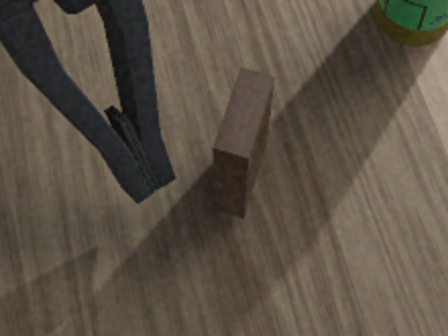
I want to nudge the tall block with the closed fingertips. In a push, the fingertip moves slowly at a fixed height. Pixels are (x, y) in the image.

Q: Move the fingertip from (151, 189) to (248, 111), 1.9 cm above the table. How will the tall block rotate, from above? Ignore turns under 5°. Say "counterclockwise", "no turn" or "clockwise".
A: clockwise

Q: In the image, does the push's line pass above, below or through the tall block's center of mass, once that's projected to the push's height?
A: Above it

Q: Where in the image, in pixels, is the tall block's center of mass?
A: (242, 145)

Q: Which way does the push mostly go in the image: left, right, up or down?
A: right
